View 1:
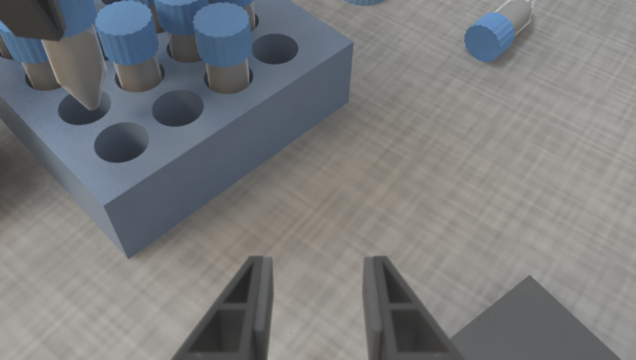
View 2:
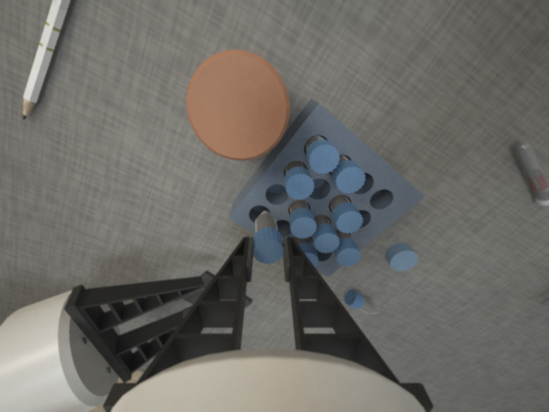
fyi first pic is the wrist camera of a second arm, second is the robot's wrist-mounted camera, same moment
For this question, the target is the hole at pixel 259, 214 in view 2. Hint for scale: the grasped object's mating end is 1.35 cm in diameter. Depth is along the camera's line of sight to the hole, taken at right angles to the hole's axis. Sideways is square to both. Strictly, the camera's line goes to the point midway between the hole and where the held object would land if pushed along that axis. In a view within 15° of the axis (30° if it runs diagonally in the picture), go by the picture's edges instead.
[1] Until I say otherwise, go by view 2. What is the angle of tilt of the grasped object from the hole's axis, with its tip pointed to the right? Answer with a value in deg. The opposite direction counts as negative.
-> -3
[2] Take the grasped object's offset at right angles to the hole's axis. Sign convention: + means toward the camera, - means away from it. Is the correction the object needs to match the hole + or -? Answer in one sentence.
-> The correction is -.
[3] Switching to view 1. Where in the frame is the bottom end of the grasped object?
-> (93, 106)
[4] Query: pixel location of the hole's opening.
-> (121, 142)
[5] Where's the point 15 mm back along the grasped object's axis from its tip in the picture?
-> (79, 65)
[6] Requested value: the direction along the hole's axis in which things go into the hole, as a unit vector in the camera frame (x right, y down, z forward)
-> [-0.02, 0.61, 0.79]
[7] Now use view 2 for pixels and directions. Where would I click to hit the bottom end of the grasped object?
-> (264, 212)
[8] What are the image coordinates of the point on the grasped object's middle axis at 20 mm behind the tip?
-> (266, 229)
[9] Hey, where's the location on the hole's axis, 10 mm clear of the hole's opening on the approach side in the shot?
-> (259, 222)
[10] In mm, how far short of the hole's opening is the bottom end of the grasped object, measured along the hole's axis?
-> 10 mm
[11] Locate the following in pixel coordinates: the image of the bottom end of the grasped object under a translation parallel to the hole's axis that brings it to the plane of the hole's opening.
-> (265, 205)
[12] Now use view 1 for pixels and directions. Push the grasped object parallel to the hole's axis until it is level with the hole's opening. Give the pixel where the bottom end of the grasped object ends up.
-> (102, 129)
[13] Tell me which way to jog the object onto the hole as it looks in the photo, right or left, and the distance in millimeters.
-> Right, 4 millimeters
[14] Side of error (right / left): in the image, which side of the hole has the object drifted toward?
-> Left
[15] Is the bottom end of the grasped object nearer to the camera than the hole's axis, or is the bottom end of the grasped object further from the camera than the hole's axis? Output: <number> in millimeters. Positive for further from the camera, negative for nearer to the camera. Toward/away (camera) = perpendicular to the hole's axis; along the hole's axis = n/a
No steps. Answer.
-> 8
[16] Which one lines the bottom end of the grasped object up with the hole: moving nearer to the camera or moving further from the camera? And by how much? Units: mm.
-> nearer, 8 mm
